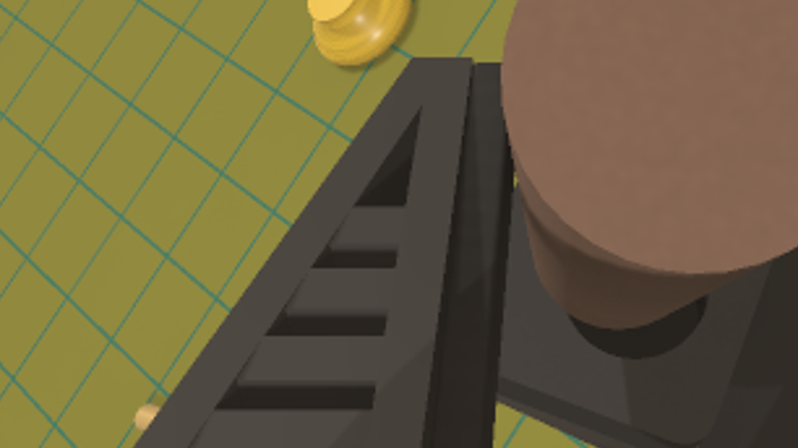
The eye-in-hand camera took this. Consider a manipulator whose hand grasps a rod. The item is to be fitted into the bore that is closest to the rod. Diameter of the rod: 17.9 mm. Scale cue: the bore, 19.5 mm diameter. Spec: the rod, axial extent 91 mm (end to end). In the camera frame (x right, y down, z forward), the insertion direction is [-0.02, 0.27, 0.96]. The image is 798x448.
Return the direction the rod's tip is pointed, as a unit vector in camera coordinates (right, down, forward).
[-0.06, 0.17, 0.98]
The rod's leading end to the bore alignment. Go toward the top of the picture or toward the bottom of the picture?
Up
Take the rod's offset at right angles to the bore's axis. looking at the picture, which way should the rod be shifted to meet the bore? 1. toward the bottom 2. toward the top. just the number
2
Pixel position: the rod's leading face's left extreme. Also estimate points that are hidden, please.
(531,241)
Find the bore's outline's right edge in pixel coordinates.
(709,285)
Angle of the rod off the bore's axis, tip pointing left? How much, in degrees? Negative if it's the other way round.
2.3
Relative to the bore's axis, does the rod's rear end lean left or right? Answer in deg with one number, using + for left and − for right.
-2.3
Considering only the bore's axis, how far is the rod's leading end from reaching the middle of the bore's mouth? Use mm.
Can't tell exactly from nearly end-on: probably 42 to 64 mm. A side view would help.
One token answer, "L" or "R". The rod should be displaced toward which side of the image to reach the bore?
R
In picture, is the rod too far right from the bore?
No
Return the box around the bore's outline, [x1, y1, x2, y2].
[562, 212, 709, 359]
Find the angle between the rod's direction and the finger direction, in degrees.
55.8°
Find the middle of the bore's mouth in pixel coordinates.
(635,284)
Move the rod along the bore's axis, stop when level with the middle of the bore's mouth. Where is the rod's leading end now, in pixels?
(618,305)
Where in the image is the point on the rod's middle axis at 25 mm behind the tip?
(629,218)
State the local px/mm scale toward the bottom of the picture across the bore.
7.5
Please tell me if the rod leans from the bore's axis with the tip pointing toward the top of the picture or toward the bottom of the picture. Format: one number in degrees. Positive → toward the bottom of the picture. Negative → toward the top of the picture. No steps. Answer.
-5.7
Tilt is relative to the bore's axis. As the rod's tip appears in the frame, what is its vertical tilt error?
Tip tilted up
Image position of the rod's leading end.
(618,241)
